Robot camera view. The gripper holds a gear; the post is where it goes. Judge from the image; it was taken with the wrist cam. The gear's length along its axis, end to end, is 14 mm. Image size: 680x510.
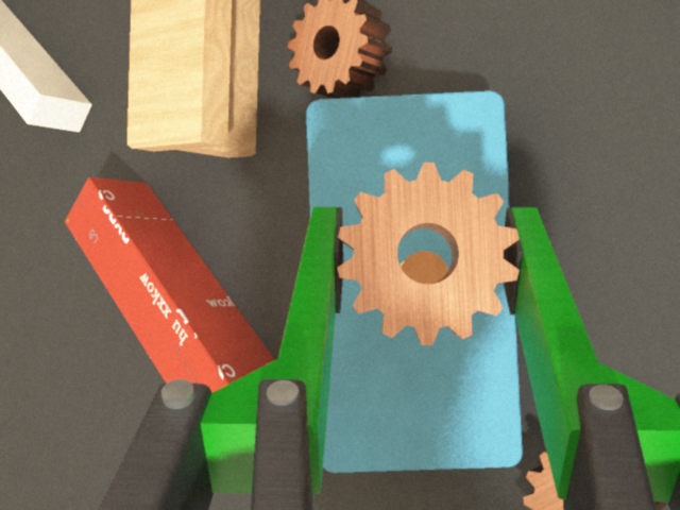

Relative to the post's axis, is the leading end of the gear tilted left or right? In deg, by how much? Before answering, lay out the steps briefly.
Leading end at (423, 256)
10 mm back along its center line: (426, 254)
If it were straight, that would be at (426, 254)
The difference has a component of 0.1 px left
At about 5.26 px/mm, that's 0.1 / 5.26 = 0.0 mm
Its back end leans asin(0.0 / 10) = 0° that way
Final answer: 0°
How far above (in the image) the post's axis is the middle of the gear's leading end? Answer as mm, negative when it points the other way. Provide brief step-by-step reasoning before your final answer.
Leading end at (423, 256), post at (424, 275)
Gap along the axis ≈ 7.4 mm
Pushed straight on, it lands at (421, 258)
Its miss has a component of 17.4 px up in the image
Scale that way ≈ 4.7 px/mm
Offset = 17.4 / 4.7 = 3.7 mm
Final answer: +3.7
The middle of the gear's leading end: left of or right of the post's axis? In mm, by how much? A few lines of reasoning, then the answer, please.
Leading end at (423, 256), post at (424, 275)
Gap along the axis ≈ 7.4 mm
Pushed straight on, it lands at (421, 258)
Its miss has a component of 2.5 px left
Scale that way ≈ 4.71 px/mm
Offset = 2.5 / 4.71 = 0.5 mm
Final answer: 0.5 mm left
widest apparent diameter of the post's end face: 49 px
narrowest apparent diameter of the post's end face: 49 px
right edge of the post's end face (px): (448, 275)
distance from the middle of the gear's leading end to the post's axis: 3.7 mm
